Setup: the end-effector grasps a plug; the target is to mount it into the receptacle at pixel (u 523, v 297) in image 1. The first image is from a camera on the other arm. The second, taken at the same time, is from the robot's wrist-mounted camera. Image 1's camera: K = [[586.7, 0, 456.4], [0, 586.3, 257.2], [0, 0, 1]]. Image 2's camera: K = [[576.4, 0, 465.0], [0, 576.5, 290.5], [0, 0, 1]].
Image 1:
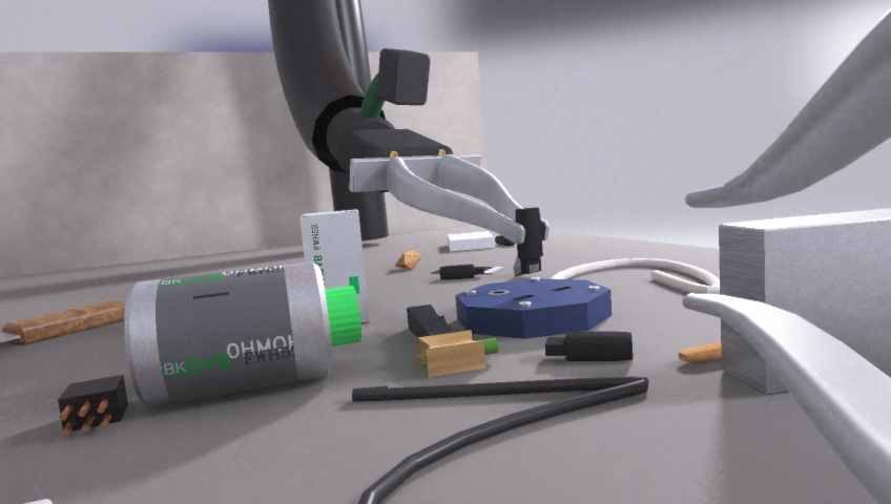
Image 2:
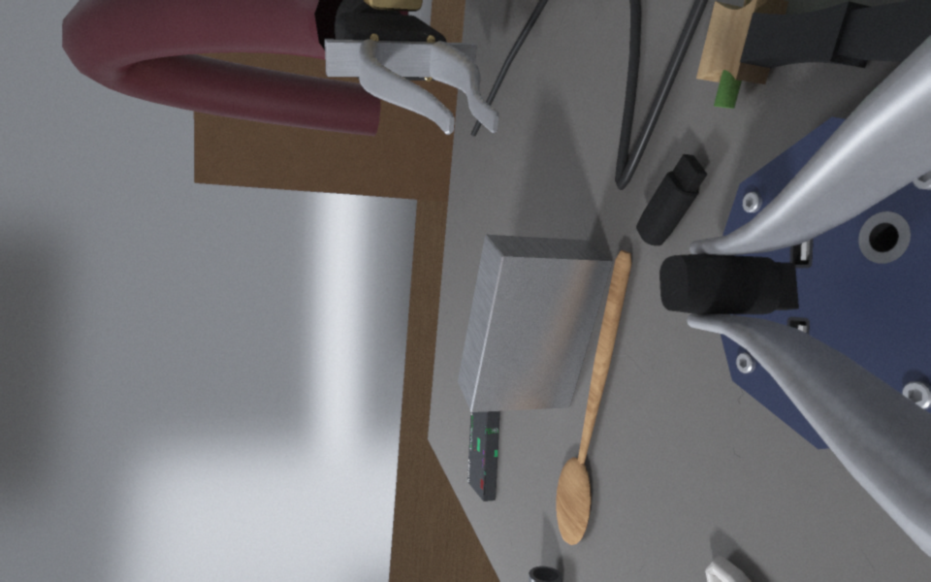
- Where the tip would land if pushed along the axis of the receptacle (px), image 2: (823, 288)
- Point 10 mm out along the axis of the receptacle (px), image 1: (522, 276)
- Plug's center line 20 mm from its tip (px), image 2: (717, 284)
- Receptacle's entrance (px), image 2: (801, 242)
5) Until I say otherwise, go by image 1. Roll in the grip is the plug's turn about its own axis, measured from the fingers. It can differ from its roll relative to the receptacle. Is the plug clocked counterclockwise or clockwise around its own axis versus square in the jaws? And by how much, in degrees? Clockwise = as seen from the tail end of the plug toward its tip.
8 deg counterclockwise
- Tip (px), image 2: (790, 286)
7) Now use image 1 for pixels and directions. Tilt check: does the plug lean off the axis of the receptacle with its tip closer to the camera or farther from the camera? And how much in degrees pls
0 deg
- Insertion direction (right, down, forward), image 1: [0.08, 0.99, 0.13]
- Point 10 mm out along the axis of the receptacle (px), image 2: (768, 240)
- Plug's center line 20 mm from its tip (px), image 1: (528, 231)
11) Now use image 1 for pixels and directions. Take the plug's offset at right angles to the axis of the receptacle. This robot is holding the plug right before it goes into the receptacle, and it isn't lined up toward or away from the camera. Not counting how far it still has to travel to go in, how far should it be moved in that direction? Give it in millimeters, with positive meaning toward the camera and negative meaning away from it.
+11.6 mm
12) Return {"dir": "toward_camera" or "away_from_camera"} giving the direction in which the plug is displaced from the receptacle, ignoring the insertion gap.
{"dir": "away_from_camera"}
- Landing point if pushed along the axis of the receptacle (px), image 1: (532, 292)
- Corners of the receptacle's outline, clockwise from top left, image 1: (511, 298), (529, 294), (535, 296), (517, 300)
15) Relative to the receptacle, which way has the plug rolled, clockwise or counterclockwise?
Counterclockwise
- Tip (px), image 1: (531, 272)
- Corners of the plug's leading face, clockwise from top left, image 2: (780, 265), (796, 262), (800, 308), (783, 310)
